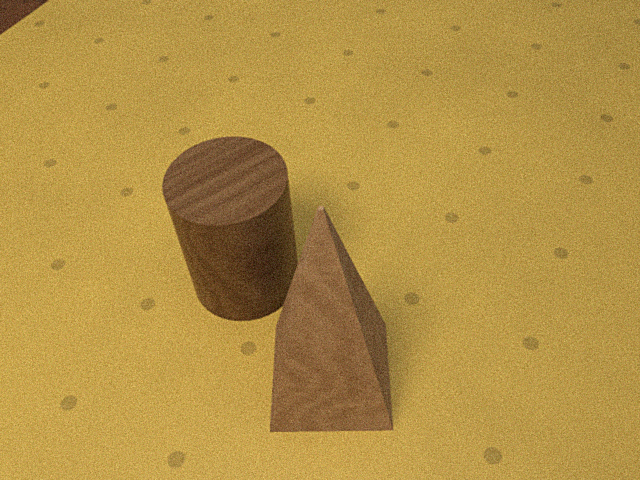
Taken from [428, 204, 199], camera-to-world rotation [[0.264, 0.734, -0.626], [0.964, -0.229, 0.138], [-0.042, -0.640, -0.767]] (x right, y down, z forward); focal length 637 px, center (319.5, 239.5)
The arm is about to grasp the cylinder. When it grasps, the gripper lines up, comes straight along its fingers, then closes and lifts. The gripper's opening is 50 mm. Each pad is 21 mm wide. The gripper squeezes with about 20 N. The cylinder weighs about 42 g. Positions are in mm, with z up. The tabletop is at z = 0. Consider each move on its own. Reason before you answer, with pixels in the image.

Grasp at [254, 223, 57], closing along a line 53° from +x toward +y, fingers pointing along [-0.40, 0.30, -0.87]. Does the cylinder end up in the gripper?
Open fingertips: [194, 107] and [324, 138]
Their height above the table: 57 mm
Way in: clear.
The fingers overlap it by 3 mm from their tips.
They meet a corner or a slope.
That's too steep for friction to hold.
Answer: No.

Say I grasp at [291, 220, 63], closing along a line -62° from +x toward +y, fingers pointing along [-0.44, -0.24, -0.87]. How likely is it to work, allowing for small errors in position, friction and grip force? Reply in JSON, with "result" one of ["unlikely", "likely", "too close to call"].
Open fingertips: [200, 226] and [326, 141]
Their height above the table: 63 mm
Way in: clear.
Between the pads: nothing. They close 8 mm short of it.
Answer: {"result": "unlikely"}

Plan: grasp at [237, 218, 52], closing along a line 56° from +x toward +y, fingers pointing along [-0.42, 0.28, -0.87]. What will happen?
Open fingertips: [174, 94] and [299, 117]
Their height above the table: 52 mm
Way in: clear.
Between the pads: nothing. They close 4 mm to the side of it.
Answer: The fingers miss it, and close on air.

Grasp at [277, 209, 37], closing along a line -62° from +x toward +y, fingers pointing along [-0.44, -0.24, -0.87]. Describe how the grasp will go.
Open fingertips: [177, 257] and [290, 179]
Their height above the table: 37 mm
Way in: clear.
The fingers overlap it by 24 mm from their tips.
Width at the pads: 40 mm
Once gripped, the pads press on it head-on.
Weight: about 42 g
Center of mass: [236, 231]
The pads can hold that.
Answer: It's held firmly, and lifts cleanly.

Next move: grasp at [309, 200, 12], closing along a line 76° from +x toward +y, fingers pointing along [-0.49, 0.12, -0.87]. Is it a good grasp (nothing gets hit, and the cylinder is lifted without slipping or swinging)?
Open fingertips: [165, 341] and [311, 335]
Their height above the table: 12 mm
Way in: a finger hits the wooden pyramid at [339, 290].
Answer: No.
